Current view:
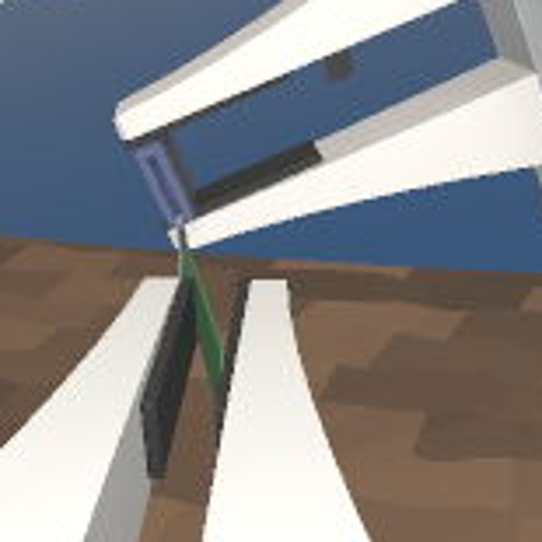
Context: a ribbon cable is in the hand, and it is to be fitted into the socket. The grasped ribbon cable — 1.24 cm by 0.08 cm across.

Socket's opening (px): (164, 186)
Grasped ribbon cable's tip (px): (180, 248)
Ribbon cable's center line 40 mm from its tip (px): (209, 344)
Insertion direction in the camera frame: [-0.13, -0.24, 0.96]
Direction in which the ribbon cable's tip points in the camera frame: [-0.24, -0.21, 0.95]
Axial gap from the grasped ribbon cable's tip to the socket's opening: 15.5 mm
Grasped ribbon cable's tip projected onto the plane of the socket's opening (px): (180, 219)
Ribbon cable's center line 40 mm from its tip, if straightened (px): (180, 354)

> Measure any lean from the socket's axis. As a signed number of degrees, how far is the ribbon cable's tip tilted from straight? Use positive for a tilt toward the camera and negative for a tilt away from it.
-2.3°

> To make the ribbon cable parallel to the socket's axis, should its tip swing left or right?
Right

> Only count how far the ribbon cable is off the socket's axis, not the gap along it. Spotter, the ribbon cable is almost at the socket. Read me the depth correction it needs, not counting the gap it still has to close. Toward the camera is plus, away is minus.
+6.9 mm

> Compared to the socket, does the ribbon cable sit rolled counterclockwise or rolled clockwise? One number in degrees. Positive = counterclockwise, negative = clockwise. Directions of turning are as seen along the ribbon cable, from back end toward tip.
-21.7
